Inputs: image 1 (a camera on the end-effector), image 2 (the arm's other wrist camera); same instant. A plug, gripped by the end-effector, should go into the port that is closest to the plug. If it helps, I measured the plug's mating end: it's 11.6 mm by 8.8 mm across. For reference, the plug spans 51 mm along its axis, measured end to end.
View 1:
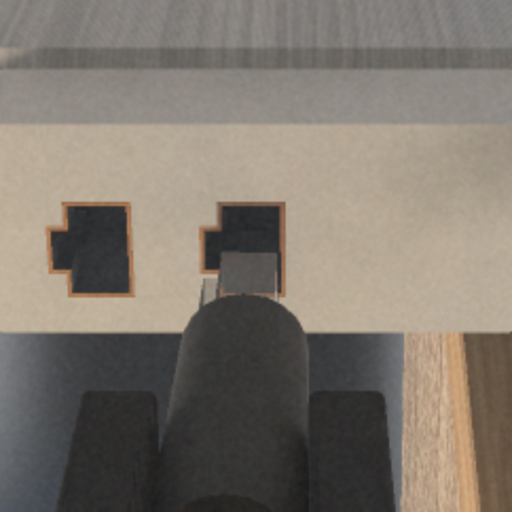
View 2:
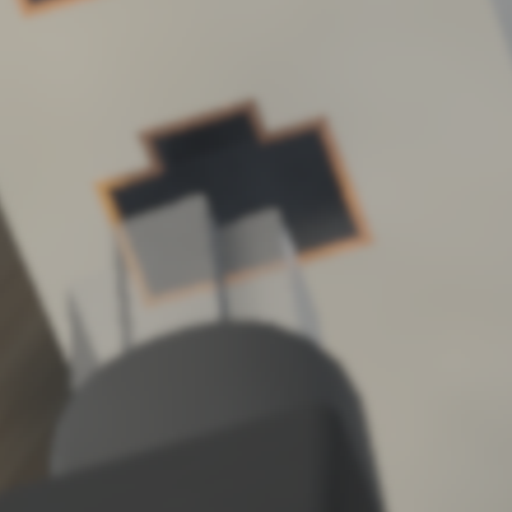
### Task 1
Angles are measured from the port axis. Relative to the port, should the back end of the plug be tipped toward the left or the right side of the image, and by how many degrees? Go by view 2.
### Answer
Toward the left side, 7 degrees
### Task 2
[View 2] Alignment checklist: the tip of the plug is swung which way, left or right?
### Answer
left
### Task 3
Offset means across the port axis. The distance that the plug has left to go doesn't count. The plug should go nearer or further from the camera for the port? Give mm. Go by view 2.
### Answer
Nearer, 1 mm.
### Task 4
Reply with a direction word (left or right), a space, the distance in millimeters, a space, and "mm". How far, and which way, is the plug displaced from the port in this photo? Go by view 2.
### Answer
left 2 mm
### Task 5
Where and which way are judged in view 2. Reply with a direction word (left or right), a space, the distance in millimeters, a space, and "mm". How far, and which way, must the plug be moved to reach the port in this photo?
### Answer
right 2 mm
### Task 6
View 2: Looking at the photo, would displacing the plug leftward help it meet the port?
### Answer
No
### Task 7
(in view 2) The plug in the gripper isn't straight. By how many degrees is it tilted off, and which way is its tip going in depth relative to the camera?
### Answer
4°, tip away from the camera
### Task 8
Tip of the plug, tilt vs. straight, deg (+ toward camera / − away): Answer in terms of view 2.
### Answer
-4°
